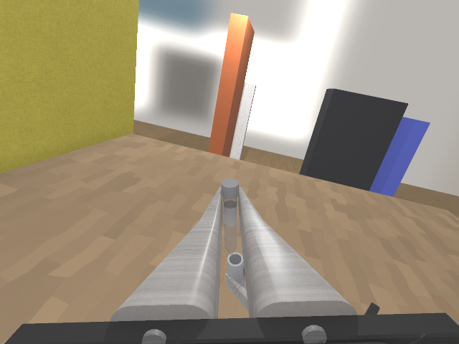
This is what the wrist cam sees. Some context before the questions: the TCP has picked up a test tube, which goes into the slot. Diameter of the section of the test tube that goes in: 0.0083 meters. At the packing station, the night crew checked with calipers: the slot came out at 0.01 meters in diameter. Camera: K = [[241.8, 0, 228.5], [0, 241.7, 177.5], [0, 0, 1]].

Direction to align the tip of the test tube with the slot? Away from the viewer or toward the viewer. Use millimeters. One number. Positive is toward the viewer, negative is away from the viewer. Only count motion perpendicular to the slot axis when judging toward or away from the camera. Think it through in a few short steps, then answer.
Tip at (230,253), slot at (235,259)
Gap along the axis ≈ 24.9 mm
Pushed straight in, it lands at (231,272)
Its miss has a component of 13.6 px toward the viewer
Scale that way ≈ 1.12 px/mm
Offset = 13.6 / 1.12 = 12.1 mm
Final answer: -12.1
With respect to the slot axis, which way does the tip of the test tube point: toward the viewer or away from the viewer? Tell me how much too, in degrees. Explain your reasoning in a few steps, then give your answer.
Tip at (230,253)
50 mm back along its center line: (230,196)
If it were straight, that would be at (229,202)
The difference has a component of 6.3 px away from the viewer
At about 1.12 px/mm, that's 6.3 / 1.12 = 5.6 mm
Its tail end leans asin(5.6 / 50) = 6° that way, so its tip points toward the viewer
Final answer: toward, 6°
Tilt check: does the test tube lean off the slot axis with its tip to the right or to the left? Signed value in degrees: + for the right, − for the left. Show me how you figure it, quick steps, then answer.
Tip at (230,253)
50 mm back along its center line: (230,196)
If it were straight, that would be at (229,202)
The difference has a component of 1.0 px to the right
At about 1.66 px/mm, that's 1.0 / 1.66 = 0.6 mm
Its tail end leans asin(0.6 / 50) = 1° that way, so its tip points to the left
Final answer: -1
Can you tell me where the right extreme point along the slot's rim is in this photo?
(241,259)
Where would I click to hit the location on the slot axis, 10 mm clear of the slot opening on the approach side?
(235,251)
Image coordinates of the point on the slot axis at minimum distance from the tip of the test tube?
(235,239)
